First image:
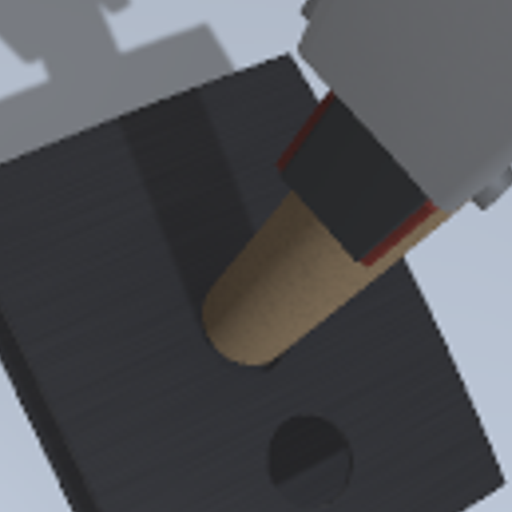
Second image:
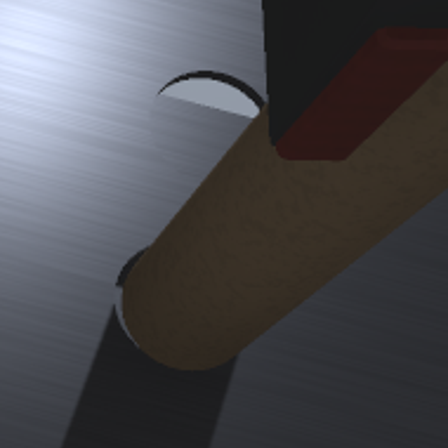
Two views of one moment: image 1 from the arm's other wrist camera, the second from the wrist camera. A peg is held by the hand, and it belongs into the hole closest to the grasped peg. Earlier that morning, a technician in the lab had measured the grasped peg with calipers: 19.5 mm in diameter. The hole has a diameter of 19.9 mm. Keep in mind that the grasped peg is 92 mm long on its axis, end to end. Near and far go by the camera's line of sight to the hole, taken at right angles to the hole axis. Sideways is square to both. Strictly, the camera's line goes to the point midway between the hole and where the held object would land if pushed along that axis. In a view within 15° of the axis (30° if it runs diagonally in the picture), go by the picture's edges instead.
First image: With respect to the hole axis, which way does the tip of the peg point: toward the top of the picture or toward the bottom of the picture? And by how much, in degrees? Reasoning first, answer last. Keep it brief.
Tip at [247, 318]
30 mm back along its center line: [300, 266]
If it were straight, that would be at [303, 281]
The difference has a component of 14.5 px toward the top of the picture
At about 5.52 px/mm, that's 14.5 / 5.52 = 2.6 mm
Its rear end leans asin(2.6 / 30) = 5° that way, so its tip points toward the bottom of the picture
Final answer: 5° down

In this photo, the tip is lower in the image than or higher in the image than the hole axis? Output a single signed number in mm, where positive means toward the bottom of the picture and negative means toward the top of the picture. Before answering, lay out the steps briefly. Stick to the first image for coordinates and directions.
Tip at [247, 318], hole at [248, 328]
Gap along the axis ≈ 3.0 mm
Pushed straight in, it lands at [243, 321]
Its miss has a component of 6.8 px toward the top of the picture
Scale that way ≈ 4.72 px/mm
Offset = 6.8 / 4.72 = 1.4 mm
Final answer: -1.4

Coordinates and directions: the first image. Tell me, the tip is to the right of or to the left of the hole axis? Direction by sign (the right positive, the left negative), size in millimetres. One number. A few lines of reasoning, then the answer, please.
Tip at [247, 318], hole at [248, 328]
Gap along the axis ≈ 3.0 mm
Pushed straight in, it lands at [243, 321]
Its miss has a component of 4.6 px to the left
Scale that way ≈ 4.48 px/mm
Offset = 4.6 / 4.48 = 1.0 mm
Final answer: -1.0
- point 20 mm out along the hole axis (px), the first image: [282, 306]
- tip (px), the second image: [188, 305]
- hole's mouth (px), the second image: [180, 302]
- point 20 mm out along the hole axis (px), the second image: [237, 242]
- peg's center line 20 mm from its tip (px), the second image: [240, 254]
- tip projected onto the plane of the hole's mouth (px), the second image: [180, 313]
